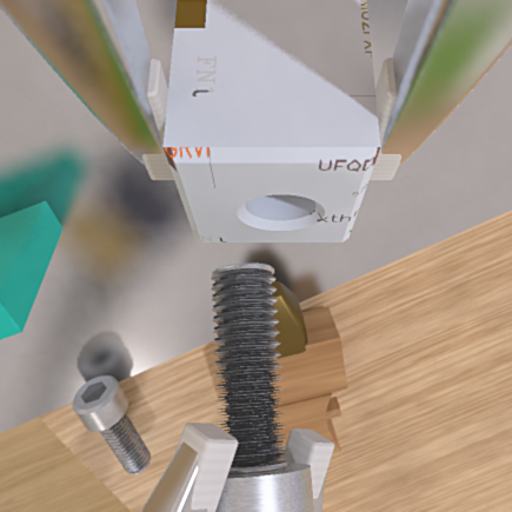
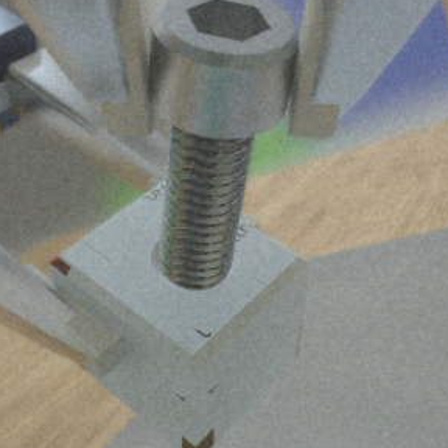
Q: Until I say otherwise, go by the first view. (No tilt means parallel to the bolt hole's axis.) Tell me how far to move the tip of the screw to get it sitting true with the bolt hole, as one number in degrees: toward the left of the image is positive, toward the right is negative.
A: -4°
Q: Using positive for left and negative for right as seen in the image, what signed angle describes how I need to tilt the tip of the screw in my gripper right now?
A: -4°
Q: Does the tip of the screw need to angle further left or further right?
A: Further right
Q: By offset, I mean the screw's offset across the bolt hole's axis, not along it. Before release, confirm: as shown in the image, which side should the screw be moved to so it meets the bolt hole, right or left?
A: Right
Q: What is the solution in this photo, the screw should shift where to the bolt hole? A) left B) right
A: B
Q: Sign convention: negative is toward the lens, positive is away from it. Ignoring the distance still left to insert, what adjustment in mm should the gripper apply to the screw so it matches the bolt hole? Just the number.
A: -9
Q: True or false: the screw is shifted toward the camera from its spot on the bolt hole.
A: False
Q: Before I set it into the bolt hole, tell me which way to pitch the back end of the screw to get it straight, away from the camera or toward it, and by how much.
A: Toward the camera by 4°
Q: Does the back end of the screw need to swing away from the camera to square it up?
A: No
